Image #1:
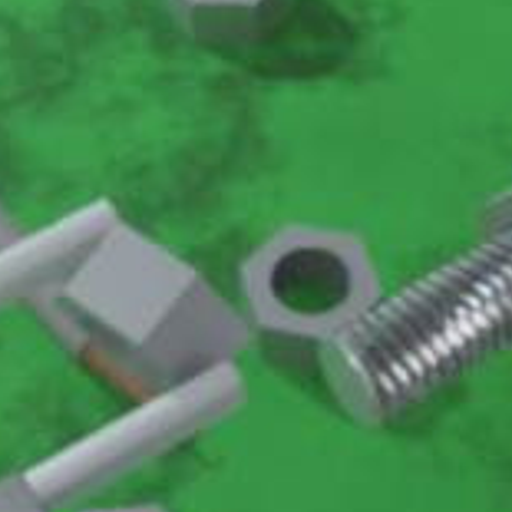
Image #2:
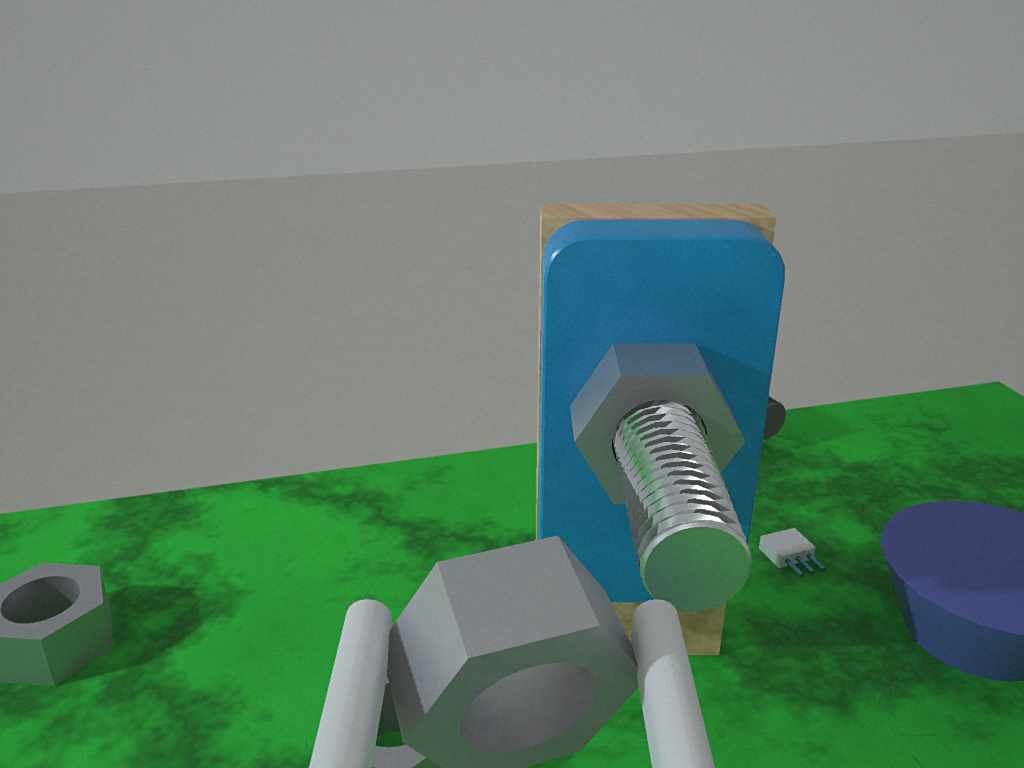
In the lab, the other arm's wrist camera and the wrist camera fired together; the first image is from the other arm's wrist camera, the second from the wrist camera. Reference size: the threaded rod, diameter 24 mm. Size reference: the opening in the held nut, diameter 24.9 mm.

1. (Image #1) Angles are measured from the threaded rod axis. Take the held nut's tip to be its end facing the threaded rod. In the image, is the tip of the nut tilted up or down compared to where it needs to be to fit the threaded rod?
up
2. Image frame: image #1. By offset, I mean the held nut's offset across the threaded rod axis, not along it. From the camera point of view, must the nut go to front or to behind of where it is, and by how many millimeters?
To front, 16.3 mm
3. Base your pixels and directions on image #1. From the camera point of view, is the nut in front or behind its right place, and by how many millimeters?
Behind, 16.3 mm
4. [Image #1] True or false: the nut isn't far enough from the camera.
False
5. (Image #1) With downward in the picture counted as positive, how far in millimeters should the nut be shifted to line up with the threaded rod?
+38.4 mm
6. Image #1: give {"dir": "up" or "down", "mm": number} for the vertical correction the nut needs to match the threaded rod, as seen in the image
{"dir": "down", "mm": 38.4}
